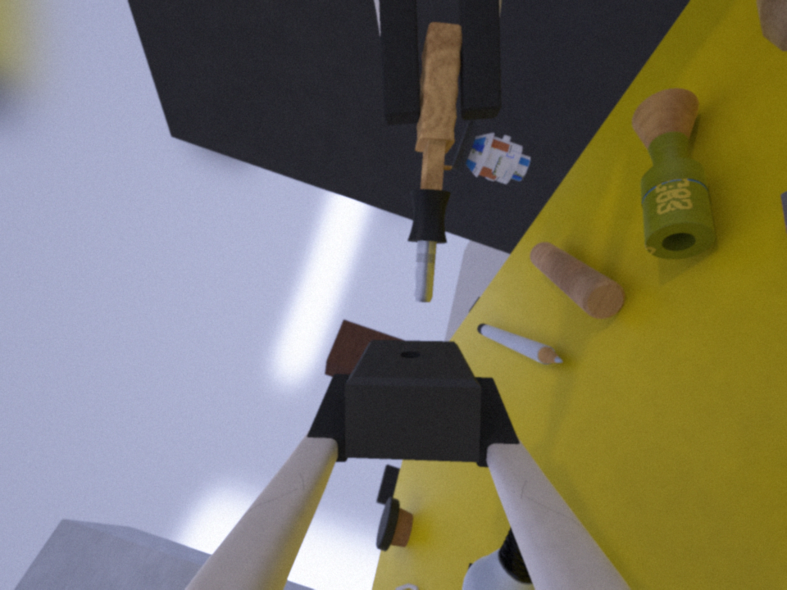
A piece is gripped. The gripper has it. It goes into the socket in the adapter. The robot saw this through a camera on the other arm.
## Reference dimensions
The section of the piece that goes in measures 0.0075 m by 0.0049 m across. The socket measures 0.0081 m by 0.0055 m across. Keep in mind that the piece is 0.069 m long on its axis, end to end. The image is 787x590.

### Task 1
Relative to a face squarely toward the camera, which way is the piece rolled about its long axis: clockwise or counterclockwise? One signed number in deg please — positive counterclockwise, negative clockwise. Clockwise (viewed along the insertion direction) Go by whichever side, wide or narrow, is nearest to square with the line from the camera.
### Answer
9
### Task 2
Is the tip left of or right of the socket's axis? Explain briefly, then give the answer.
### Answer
Tip at [422, 301], socket at [410, 354]
Gap along the axis ≈ 14.9 mm
Pushed straight in, it lands at [421, 354]
Its miss has a component of 11.2 px right
Scale that way ≈ 3.62 px/mm
Offset = 11.2 / 3.62 = 3.1 mm
So: right
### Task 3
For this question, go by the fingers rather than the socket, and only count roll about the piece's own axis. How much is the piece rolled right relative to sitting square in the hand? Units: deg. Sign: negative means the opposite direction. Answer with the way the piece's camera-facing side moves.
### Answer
7
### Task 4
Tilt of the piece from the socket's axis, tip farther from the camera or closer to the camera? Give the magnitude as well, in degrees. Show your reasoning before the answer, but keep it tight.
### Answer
If it were straight, the piece would be seen about 85° from end-on
It's seen about 85° from end-on
Its tail end leans 85 - 85 = 0°
So: 0°
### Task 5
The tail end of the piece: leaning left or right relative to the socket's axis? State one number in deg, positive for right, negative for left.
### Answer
3
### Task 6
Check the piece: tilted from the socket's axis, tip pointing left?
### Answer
yes
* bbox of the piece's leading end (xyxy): [414, 300, 430, 302]
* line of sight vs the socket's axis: 77°
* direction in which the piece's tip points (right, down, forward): [-0.07, 0.99, 0.08]
